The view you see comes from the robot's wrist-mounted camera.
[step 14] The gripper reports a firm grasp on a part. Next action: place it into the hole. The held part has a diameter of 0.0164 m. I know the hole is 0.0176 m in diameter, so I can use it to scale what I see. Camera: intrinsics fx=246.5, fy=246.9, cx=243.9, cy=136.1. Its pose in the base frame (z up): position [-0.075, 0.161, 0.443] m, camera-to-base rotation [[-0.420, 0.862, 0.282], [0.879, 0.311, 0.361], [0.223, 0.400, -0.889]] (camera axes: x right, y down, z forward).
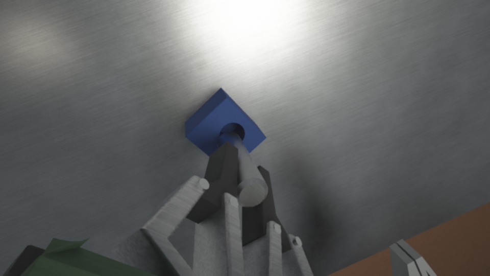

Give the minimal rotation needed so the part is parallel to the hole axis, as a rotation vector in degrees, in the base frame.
[0, 1, 0]

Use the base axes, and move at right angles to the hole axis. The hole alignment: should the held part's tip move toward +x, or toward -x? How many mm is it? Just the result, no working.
5 mm -x

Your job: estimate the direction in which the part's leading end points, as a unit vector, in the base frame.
[0.02, 0.00, -1.00]

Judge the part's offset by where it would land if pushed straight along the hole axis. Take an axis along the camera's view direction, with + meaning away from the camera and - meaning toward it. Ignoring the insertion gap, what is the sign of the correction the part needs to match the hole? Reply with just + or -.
-

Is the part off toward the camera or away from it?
away
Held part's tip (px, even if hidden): [228, 141]
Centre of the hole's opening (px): [232, 134]
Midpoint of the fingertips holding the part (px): [240, 164]
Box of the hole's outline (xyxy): [219, 122, 244, 146]
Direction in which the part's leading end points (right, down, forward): [-0.24, -0.38, 0.89]
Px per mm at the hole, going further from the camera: 1.3
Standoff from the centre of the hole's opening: 2 mm
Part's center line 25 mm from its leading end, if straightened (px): [235, 159]
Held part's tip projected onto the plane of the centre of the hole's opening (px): [228, 140]
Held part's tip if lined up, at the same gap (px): [232, 135]
